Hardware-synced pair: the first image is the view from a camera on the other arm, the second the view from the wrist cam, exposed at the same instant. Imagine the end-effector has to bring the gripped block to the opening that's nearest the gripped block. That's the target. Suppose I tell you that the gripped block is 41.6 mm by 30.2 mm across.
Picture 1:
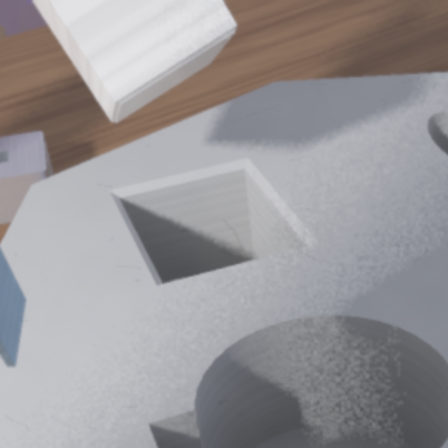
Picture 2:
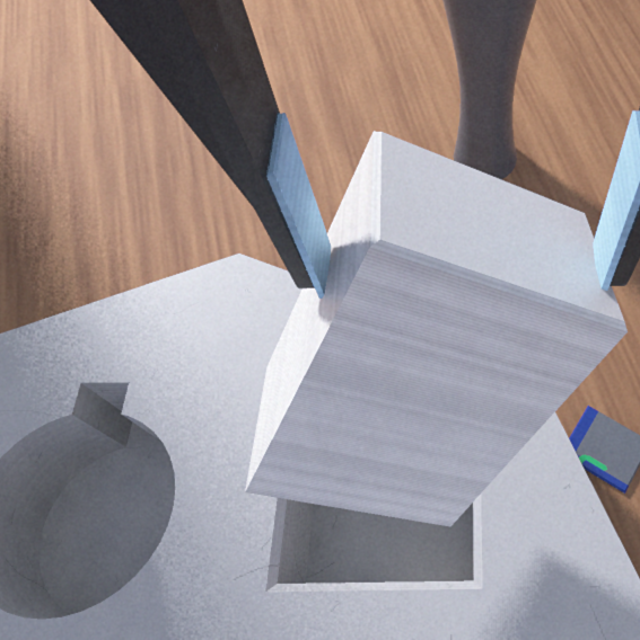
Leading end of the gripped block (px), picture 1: [170, 81]
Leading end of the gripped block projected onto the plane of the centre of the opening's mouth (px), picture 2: [376, 486]
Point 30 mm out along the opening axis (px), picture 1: [191, 103]
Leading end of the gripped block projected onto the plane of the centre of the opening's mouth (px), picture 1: [192, 220]
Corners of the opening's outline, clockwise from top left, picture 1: [117, 191], [243, 162], [308, 241], [162, 279]
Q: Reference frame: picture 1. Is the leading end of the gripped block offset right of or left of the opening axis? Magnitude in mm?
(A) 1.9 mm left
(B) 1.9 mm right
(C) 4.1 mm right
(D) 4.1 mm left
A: D
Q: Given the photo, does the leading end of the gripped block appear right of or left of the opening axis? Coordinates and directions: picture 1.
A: Left
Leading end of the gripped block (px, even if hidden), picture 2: [355, 447]
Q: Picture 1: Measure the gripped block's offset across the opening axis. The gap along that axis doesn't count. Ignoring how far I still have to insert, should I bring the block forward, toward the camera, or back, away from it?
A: I should bring it back.
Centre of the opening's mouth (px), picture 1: [207, 214]
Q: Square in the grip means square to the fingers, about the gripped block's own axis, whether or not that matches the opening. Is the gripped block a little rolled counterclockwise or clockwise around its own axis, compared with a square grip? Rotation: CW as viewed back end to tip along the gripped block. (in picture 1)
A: Counterclockwise
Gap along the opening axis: 36.5 mm
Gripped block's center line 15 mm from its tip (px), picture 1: [133, 22]
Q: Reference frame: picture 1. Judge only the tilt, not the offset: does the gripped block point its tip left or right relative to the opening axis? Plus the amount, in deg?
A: Right, 25°
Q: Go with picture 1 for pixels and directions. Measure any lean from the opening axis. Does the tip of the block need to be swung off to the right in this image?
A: No.
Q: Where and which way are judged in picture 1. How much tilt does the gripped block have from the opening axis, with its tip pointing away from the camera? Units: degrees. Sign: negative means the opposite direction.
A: -25
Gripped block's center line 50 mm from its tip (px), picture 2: [461, 283]
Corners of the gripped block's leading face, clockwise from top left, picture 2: [269, 374], [436, 414], [443, 523], [249, 491]
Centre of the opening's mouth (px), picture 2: [379, 503]
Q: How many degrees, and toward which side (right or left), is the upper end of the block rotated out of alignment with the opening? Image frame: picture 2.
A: 27° to the right
